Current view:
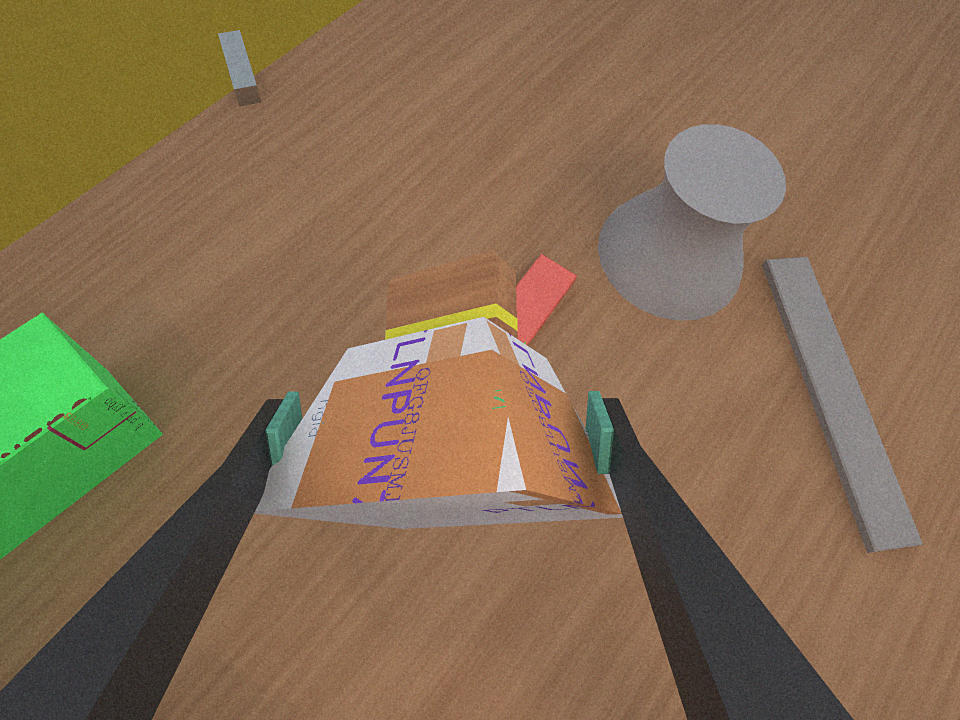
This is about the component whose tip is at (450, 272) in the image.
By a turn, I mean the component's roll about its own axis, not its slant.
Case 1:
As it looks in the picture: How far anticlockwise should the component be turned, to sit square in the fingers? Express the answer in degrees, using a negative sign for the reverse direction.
-31
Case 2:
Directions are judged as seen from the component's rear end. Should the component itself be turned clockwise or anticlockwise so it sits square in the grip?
clockwise
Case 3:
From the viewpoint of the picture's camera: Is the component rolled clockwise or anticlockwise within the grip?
anticlockwise
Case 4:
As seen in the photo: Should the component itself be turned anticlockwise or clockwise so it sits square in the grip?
clockwise
